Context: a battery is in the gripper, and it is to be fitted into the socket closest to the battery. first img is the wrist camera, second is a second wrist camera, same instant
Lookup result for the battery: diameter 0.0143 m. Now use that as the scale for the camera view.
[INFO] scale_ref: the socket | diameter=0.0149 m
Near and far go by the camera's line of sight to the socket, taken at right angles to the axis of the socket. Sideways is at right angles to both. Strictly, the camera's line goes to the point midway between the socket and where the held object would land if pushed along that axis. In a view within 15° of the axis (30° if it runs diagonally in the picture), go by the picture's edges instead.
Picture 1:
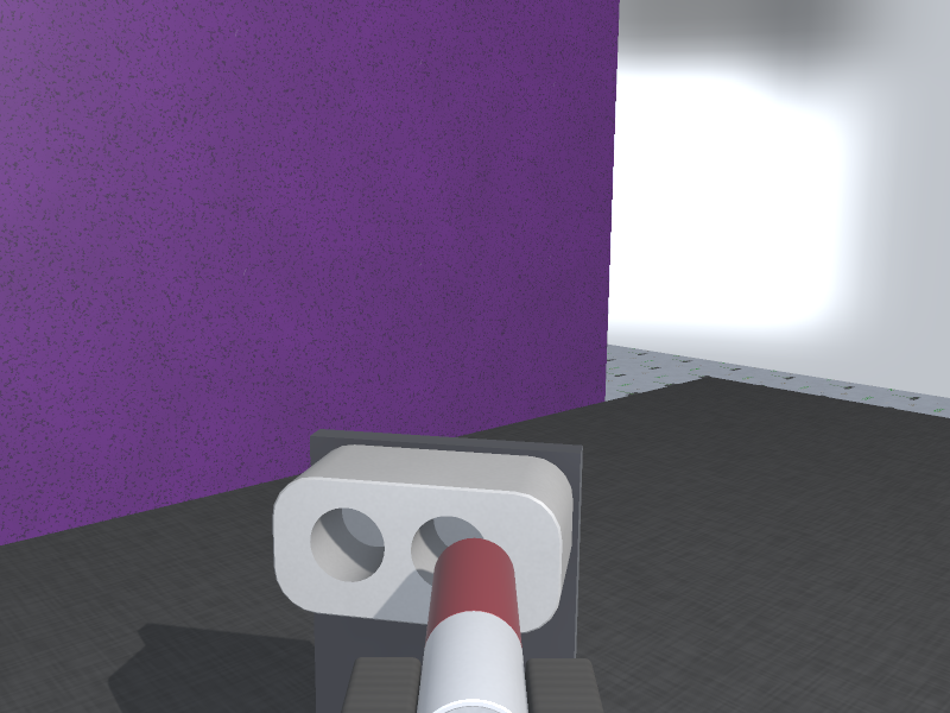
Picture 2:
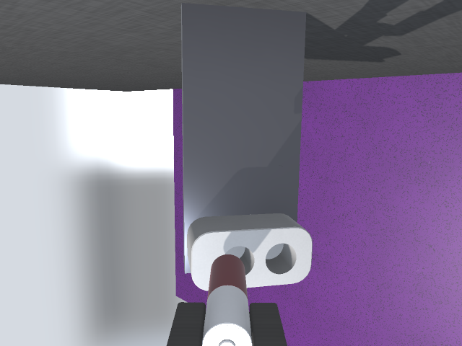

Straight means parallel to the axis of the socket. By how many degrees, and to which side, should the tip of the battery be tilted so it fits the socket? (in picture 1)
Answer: 10.1° to the right
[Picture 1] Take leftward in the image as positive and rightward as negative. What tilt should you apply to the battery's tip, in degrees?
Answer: -10.1°
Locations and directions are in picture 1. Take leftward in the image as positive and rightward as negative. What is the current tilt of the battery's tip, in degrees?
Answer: 10.1°
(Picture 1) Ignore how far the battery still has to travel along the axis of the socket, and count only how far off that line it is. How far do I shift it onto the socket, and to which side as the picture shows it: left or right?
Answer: 5.7 mm to the left
